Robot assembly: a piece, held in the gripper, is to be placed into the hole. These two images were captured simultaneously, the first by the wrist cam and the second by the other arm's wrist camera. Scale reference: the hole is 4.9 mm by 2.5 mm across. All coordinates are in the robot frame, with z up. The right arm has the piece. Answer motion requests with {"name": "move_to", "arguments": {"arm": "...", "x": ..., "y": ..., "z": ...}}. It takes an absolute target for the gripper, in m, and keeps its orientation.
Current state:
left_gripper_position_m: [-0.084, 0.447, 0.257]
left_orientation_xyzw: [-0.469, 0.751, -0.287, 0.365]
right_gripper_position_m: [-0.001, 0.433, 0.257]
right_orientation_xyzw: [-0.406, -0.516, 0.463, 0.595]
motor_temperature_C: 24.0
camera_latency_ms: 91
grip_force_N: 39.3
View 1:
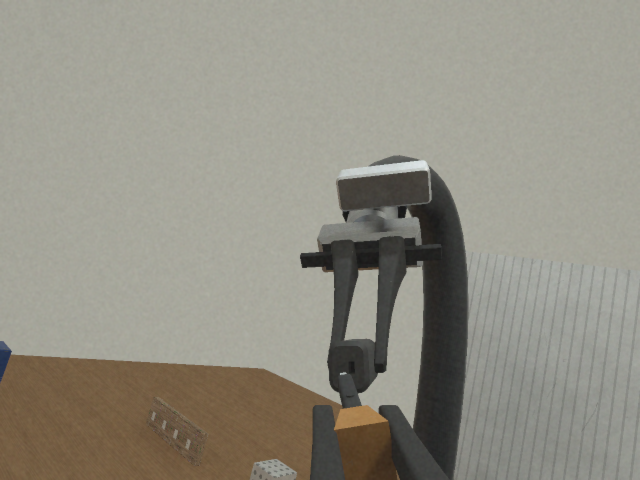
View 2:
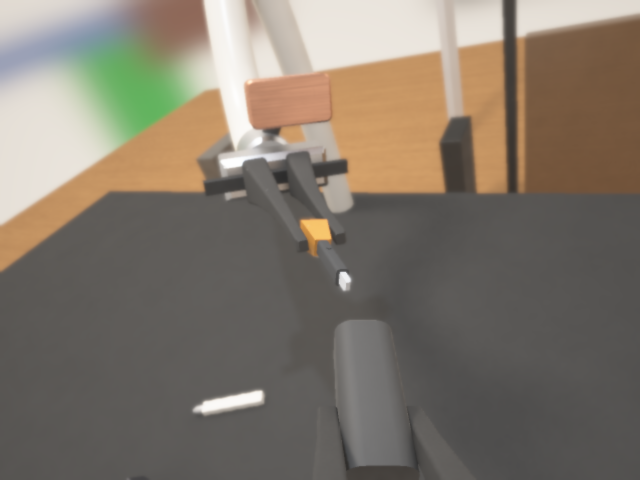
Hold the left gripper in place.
{"name": "move_to", "arguments": {"arm": "left", "x": -0.084, "y": 0.447, "z": 0.257}}
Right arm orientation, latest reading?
[-0.406, -0.516, 0.463, 0.595]
